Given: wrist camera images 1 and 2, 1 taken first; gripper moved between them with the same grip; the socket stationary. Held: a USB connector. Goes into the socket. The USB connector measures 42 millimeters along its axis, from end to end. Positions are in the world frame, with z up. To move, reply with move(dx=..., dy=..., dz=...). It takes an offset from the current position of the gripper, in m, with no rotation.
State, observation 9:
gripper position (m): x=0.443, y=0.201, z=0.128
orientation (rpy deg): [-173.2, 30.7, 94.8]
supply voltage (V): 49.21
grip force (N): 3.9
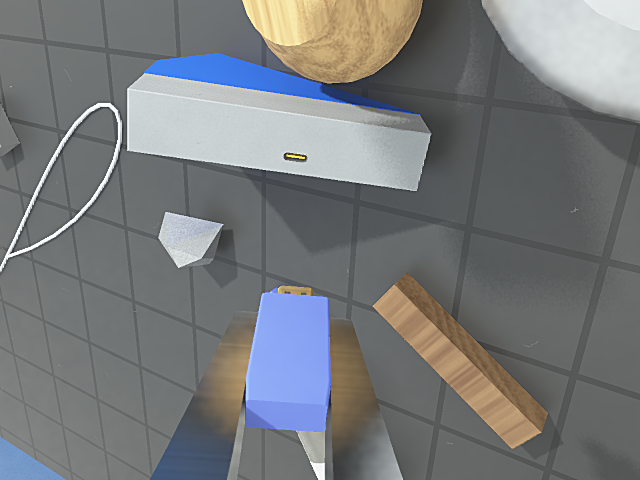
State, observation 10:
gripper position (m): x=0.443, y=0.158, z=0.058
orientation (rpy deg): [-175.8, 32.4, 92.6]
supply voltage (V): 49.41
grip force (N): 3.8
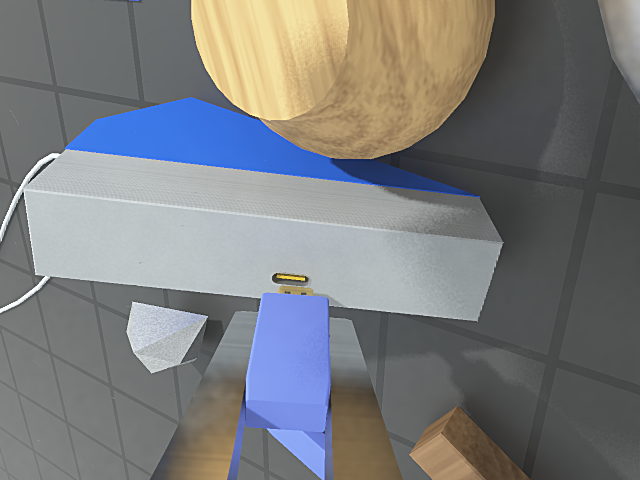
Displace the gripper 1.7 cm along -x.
move(dx=-0.017, dy=0.000, dz=0.000)

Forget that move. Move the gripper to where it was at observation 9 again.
move(dx=0.000, dy=0.043, dz=0.070)
